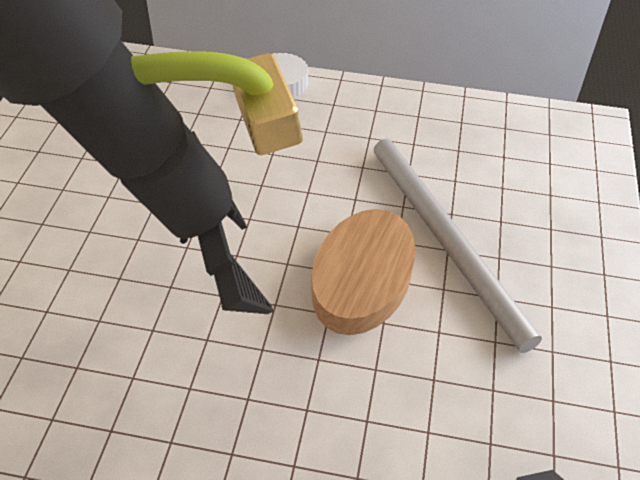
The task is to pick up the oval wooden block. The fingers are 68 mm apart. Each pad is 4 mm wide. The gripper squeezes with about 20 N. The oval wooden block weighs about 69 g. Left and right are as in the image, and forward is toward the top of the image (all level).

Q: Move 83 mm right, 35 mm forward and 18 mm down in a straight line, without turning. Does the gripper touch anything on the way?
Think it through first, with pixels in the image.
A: Path of the gripper's tip: [256, 266] to [379, 246]
Height above the table: 60 mm to 42 mm
Nothing is in the way.
Answer: No
